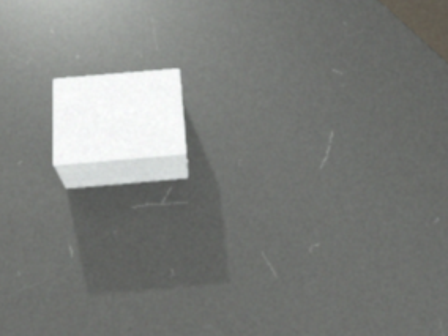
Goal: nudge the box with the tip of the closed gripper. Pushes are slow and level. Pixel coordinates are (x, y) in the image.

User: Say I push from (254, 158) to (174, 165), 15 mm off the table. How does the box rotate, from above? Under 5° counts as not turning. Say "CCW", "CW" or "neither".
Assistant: CW
